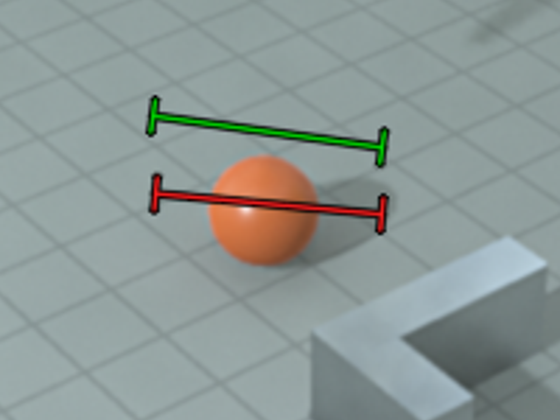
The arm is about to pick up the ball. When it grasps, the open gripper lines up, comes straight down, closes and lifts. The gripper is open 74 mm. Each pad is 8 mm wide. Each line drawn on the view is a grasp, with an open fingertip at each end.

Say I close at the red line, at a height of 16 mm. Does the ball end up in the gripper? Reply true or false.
true
